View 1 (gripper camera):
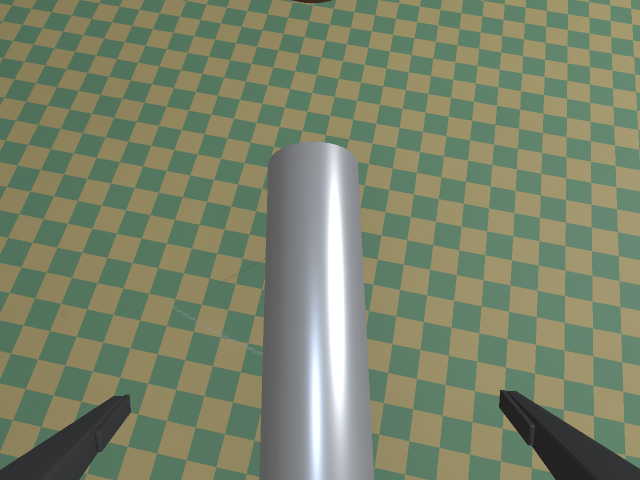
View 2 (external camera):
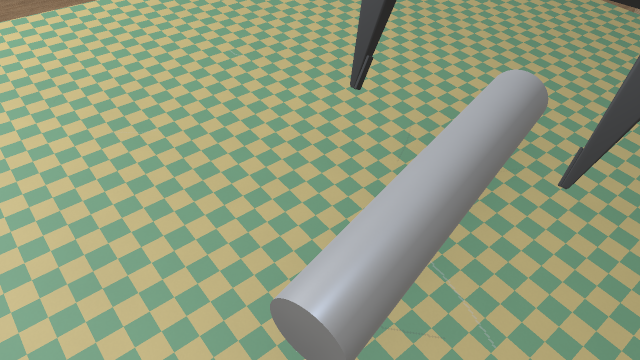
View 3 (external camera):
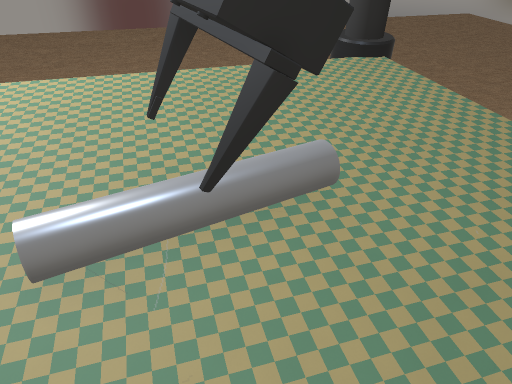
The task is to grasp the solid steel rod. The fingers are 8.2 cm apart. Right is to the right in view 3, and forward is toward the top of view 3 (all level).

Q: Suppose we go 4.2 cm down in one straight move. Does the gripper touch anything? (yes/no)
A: no
